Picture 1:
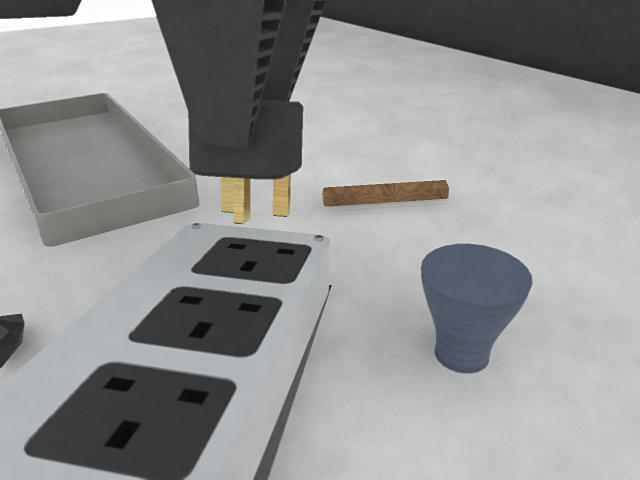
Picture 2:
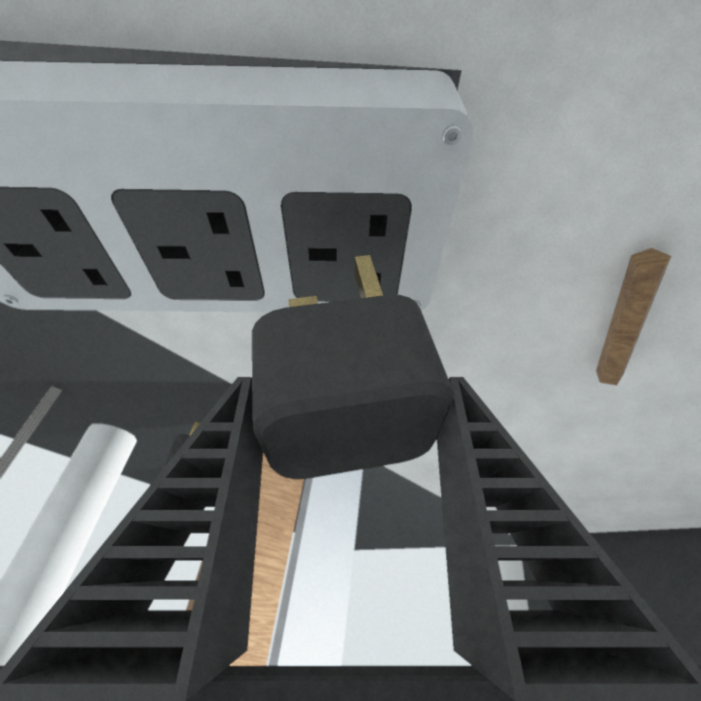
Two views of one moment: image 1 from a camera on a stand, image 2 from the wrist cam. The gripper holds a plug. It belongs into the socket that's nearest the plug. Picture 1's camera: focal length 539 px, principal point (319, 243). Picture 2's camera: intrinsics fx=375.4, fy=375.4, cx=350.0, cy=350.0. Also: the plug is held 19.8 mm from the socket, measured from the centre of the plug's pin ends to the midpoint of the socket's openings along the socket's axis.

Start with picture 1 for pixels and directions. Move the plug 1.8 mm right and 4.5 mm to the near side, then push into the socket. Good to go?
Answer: No. That move goes the wrong way. Tilt the plug's back end 2.5° left and 9.6° to the near side, pivoting on its tip. Move the plug 1.8 mm right and 4.5 mm to the far side. Then slide it straight in.
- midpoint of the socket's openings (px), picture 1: (254, 258)
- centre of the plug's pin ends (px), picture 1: (248, 218)
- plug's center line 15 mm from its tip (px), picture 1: (248, 180)
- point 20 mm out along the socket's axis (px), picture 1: (252, 213)
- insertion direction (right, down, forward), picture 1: [-0.02, 0.91, 0.41]
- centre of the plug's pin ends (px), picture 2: (328, 298)
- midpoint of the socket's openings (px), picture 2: (345, 255)
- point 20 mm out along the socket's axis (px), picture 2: (345, 299)
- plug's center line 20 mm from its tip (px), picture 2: (339, 351)
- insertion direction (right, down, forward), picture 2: [0.00, -0.80, 0.60]
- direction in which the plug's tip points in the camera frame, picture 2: [-0.17, -0.78, 0.60]
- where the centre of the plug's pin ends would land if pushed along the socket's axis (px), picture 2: (330, 254)
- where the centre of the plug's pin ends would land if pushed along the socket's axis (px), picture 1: (250, 263)
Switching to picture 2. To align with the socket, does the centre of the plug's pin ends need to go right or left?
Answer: right
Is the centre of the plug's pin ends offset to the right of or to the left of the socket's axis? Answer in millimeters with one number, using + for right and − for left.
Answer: -4.9
